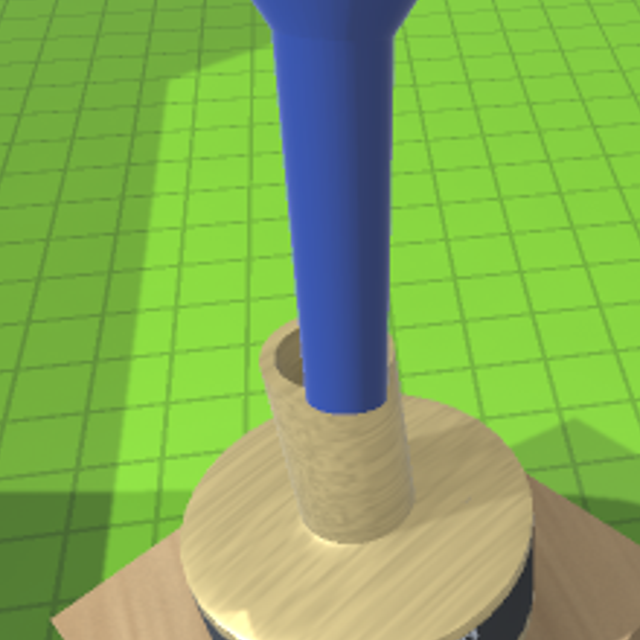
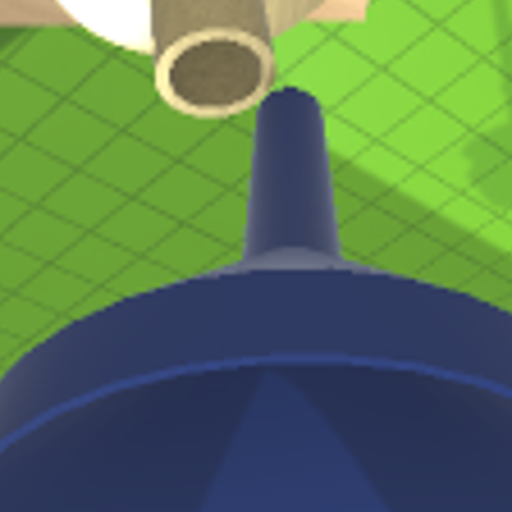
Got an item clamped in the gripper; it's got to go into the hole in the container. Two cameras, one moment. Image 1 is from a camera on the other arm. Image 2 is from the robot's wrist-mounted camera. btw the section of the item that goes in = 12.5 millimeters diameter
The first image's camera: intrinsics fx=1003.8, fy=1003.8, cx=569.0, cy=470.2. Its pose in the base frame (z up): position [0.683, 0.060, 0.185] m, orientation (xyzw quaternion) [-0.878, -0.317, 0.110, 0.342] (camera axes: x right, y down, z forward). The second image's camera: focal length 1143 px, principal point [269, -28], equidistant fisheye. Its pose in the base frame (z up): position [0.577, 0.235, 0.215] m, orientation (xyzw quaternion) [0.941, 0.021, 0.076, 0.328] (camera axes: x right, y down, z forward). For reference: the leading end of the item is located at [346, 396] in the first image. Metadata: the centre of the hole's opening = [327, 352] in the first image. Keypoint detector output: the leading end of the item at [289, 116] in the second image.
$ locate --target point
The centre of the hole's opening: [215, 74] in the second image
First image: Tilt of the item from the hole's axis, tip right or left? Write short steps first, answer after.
Tip at [346, 396]
30 mm back along its center line: [337, 150]
If it were straight, that would be at [305, 184]
The difference has a component of 40.0 px right
At about 9.6 px/mm, that's 40.0 / 9.6 = 4.2 mm
Its rear end leans asin(4.2 / 30) = 8° that way, so its tip points left
Answer: left

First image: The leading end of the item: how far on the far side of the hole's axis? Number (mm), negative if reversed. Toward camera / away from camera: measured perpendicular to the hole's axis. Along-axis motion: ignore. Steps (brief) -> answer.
The first image: tip at [346, 396], hole at [327, 352]
The second image: tip at [289, 116], hole at [215, 74]
Let g be the gap along the axis, d the offset away from the first image's camera, and s the offset to the right in the first image
s ≈ 1.3 mm
In the first image it looks -5.7 mm out along the axis: 0.76 g + 0.65 d = -5.7
In the second image it looks 7.8 mm out along the axis: 0.69 g - 0.5 d - 0.52 s = 7.8
Solving: g = 3.2 mm, d = -12.5 mm
Answer: -12.5

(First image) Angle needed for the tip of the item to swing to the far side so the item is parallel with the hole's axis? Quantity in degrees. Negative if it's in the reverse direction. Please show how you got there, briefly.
If it were straight, the item would be seen about 47° from end-on
It's seen about 64° from end-on
Its rear end leans 64 - 47 = 17° to the far side, so its tip points to the near side
Answer: 17

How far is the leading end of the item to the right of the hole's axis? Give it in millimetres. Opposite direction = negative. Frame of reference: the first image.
1.3

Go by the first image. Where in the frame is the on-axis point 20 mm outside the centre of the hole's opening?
[301, 226]

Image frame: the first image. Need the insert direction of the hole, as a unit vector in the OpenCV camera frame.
[-0.02, 0.67, 0.74]

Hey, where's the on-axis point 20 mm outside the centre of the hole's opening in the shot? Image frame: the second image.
[230, 176]

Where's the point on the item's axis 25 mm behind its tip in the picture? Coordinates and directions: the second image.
[291, 209]

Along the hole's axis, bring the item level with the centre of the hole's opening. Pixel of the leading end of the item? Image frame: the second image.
[286, 101]

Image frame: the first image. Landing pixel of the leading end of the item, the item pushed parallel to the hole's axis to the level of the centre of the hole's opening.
[350, 414]

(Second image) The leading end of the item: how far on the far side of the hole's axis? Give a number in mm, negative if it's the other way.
8.1

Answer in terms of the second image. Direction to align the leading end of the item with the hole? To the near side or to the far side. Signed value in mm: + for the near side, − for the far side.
8.1

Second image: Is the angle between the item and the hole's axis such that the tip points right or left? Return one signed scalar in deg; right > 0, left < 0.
6

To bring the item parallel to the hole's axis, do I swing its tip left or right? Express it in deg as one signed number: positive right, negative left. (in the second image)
-6
